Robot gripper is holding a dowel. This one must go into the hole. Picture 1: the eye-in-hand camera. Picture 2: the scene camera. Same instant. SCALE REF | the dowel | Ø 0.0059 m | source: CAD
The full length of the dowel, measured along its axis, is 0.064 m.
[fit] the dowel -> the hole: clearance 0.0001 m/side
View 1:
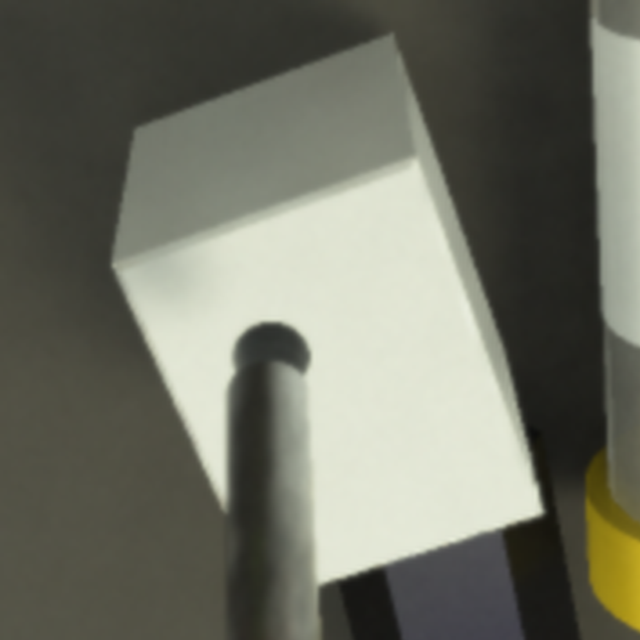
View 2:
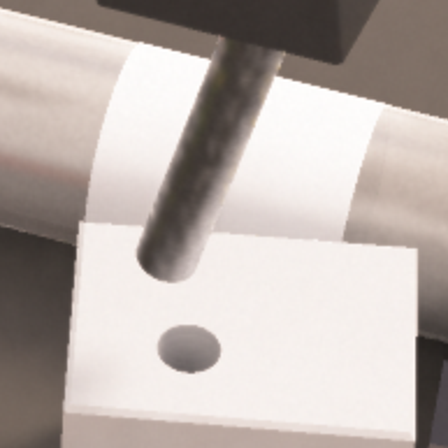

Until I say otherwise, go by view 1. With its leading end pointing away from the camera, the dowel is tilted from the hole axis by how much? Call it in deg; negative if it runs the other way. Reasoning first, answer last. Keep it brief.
If it were straight, the dowel would be seen about 27° from end-on
It's seen about 39° from end-on
Its back end leans 39 - 27 = 12° away from the camera, so its leading end points toward the camera
Answer: -12

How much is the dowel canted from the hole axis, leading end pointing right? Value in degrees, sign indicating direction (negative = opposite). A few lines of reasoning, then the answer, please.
Leading end at x=267, y=389
20 mm back along its center line: x=271, y=586
If it were straight, that would be at x=267, y=535
The difference has a component of 3.6 px right
At about 15.78 px/mm, that's 3.6 / 15.78 = 0.2 mm
Its back end leans asin(0.2 / 20) = 1° that way, so its leading end points left
Answer: -1

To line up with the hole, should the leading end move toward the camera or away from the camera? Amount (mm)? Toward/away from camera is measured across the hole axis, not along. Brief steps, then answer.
View 1: leading end at x=267, y=389, hole at x=271, y=357
View 2: leading end at x=165, y=260, hole at x=189, y=348
Let g be the gap along the axis, d the offset away from view 1's camera, and s the offset to the right in view 1
s ≈ -0.3 mm
In view 1 it looks 2.3 mm out along the axis: 0.44 g + 0.9 d = 2.3
In view 2 it looks 8.0 mm out along the axis: 0.66 g - 0.25 d + 0.71 s = 8.0
Solving: g = 11.3 mm, d = -3.0 mm
Answer: away, 3.0 mm
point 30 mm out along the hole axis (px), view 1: x=272, y=565
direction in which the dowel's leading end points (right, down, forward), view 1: [-0.02, -0.67, 0.74]
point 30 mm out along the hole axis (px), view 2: x=208, y=129
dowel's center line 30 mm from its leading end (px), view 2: x=247, y=57
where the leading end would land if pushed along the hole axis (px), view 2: x=158, y=339
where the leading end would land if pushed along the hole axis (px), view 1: x=267, y=322
